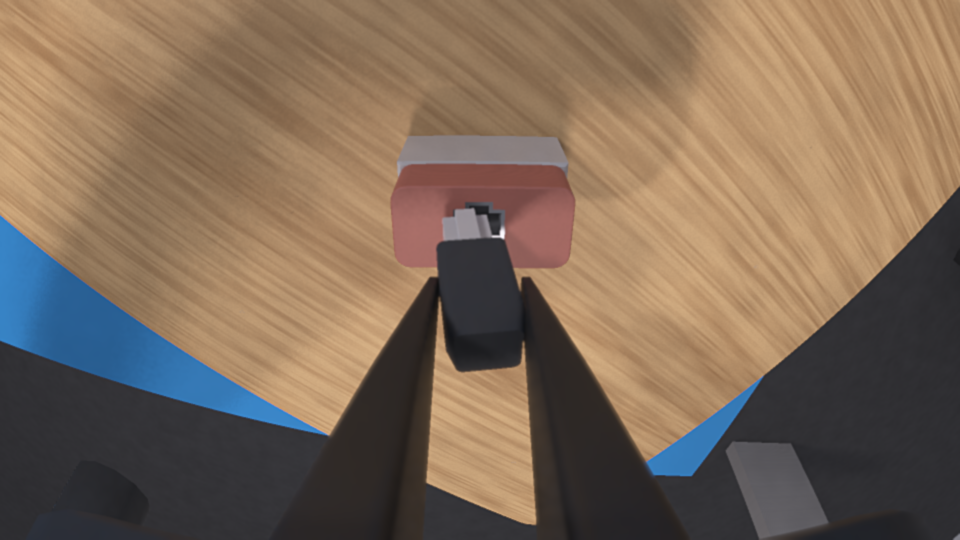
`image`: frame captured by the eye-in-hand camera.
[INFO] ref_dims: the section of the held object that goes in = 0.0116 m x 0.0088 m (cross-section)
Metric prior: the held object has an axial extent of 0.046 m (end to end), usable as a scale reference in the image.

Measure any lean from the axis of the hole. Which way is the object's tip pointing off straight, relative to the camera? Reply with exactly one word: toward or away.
toward
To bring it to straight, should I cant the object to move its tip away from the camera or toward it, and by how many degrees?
Tip away from the camera, 6°
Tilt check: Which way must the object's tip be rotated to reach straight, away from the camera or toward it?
The tip must be rotated 6° away from the camera.
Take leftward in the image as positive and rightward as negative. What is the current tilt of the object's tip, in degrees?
8°
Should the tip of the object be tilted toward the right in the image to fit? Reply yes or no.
yes
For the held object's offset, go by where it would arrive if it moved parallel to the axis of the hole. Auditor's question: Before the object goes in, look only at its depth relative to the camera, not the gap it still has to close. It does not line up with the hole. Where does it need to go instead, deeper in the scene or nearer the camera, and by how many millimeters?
Deeper in the scene, 1.0 mm
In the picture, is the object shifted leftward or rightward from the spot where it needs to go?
It's shifted leftward.
